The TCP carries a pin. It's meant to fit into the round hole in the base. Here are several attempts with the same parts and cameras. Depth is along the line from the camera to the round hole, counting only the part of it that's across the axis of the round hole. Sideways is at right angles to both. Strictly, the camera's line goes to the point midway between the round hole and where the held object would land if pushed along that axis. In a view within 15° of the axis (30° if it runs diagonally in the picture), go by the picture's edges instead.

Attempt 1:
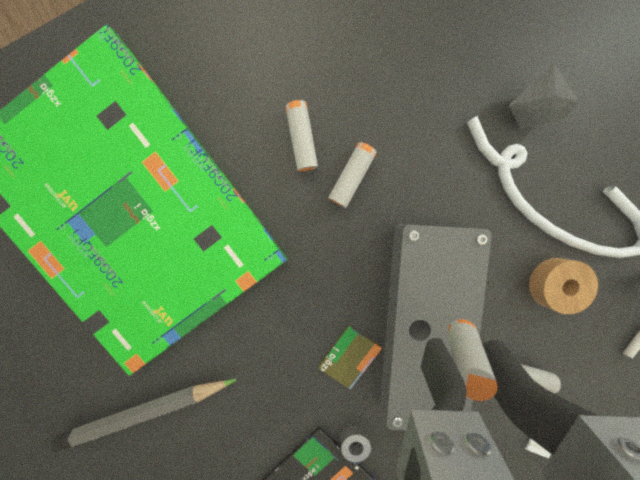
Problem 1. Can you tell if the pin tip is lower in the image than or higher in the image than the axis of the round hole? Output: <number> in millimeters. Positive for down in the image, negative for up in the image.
-12.2
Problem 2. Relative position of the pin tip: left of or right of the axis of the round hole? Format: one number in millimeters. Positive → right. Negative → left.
+6.5
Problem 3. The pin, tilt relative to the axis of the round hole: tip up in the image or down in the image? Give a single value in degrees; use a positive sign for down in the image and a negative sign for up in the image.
-6
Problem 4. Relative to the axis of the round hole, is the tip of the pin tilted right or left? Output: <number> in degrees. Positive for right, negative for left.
+21
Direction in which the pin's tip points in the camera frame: [0.35, -0.19, 0.92]

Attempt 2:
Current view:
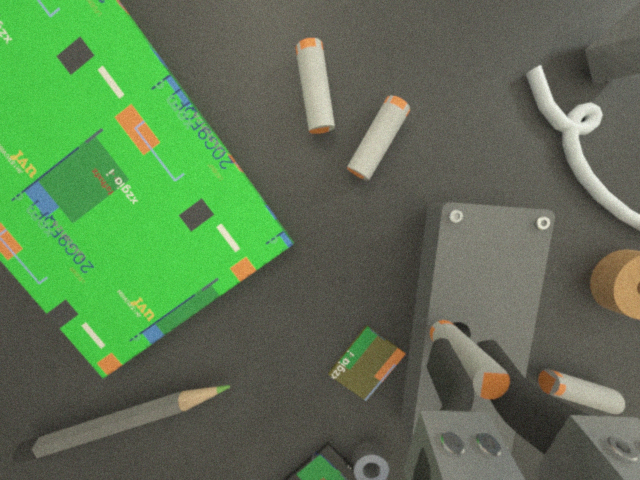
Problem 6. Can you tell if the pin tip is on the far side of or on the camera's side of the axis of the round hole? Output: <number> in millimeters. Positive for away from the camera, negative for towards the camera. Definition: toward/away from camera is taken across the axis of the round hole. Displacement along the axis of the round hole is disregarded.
-5.9
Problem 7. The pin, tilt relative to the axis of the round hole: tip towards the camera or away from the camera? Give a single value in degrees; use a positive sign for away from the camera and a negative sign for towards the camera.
0
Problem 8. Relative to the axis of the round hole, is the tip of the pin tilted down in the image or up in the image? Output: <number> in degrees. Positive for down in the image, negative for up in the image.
0
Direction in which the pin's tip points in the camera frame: [0.00, -0.13, 0.99]

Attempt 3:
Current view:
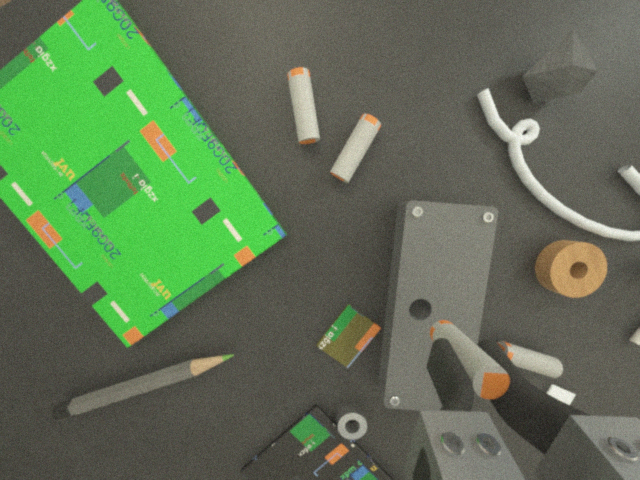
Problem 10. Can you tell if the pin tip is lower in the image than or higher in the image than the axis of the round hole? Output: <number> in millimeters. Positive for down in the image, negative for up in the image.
0.0
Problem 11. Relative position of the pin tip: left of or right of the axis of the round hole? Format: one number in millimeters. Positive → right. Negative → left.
0.0
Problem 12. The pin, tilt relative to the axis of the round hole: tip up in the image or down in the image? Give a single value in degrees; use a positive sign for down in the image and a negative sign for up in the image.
0
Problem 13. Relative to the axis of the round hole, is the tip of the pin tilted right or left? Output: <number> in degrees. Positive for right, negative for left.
0
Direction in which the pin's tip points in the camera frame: [0.00, -0.13, 0.99]

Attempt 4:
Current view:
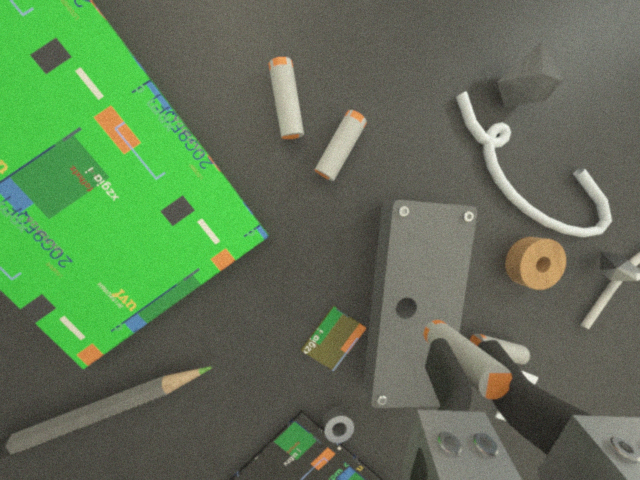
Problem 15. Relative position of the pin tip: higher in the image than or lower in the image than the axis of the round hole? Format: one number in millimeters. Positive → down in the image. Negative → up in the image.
-0.2
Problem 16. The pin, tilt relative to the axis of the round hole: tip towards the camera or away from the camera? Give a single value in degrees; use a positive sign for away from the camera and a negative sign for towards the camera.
0
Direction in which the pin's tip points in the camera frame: [-0.13, -0.13, 0.98]

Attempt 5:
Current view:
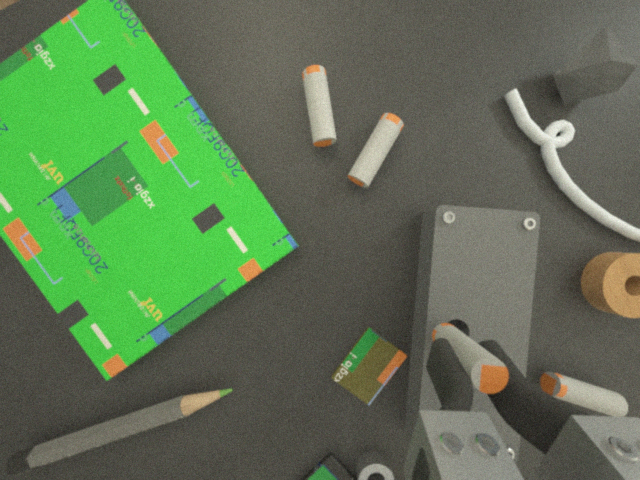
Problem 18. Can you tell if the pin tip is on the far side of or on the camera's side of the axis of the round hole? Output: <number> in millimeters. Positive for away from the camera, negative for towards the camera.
-5.7
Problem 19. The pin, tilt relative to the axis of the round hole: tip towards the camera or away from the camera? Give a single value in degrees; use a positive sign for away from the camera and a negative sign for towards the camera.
+2
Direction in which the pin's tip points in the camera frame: [0.05, -0.02, 1.00]

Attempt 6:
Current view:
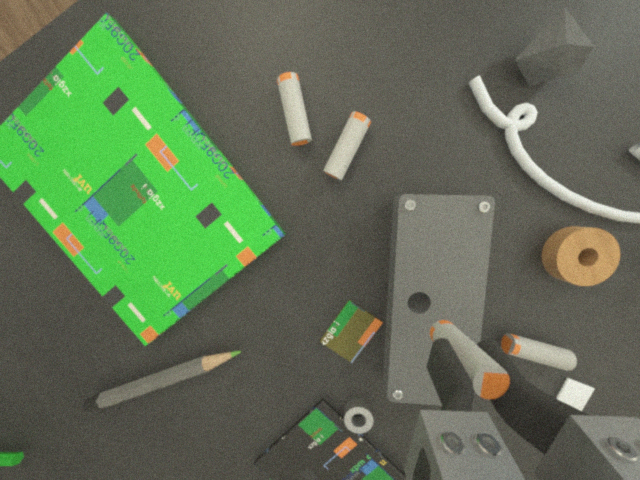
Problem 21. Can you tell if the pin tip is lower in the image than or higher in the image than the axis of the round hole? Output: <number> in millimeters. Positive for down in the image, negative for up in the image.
+3.6
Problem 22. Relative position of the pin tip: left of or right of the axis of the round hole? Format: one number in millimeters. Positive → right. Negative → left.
+2.6
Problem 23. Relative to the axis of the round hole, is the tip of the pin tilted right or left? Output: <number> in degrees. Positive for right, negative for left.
-4
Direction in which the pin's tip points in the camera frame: [0.00, -0.13, 0.99]

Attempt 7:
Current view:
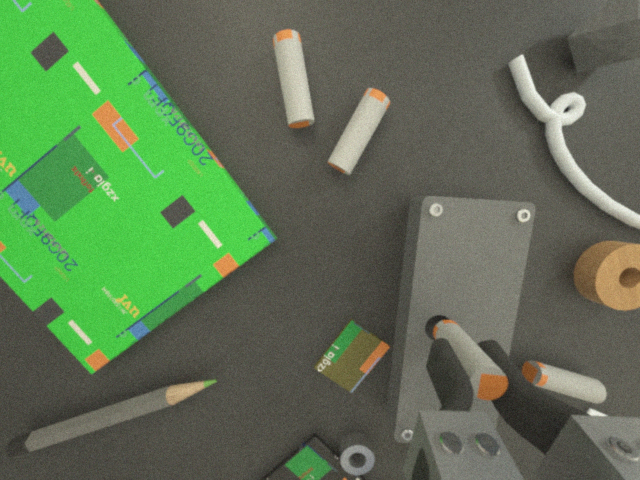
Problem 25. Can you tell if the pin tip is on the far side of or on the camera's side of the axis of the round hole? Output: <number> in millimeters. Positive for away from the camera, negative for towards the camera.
+2.3
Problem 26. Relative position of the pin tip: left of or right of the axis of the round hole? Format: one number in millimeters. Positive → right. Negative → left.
+1.3
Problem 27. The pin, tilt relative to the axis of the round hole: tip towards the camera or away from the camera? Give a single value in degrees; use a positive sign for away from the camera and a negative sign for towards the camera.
+3
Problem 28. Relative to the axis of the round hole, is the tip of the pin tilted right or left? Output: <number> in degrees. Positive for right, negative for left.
+3
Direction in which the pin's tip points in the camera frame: [0.07, -0.15, 0.99]

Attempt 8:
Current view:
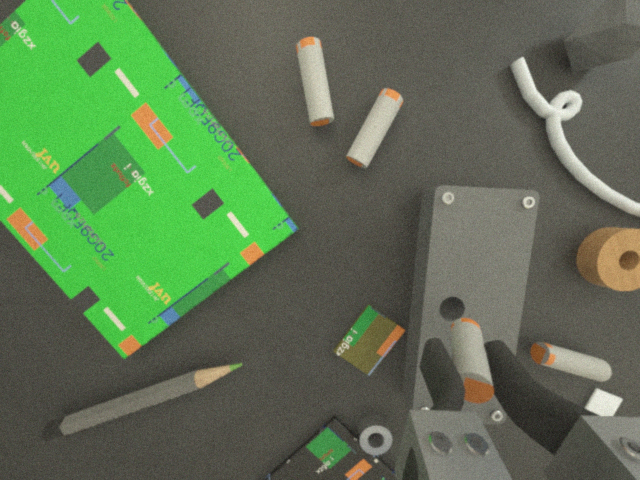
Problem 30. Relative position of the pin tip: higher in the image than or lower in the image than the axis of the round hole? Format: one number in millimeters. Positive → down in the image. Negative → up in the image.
+3.4
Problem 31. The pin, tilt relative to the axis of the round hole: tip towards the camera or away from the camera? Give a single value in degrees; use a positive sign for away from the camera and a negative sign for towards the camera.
+14
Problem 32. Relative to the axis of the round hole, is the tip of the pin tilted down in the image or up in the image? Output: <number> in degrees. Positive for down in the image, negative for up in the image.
-21
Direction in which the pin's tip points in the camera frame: [0.40, -0.26, 0.88]
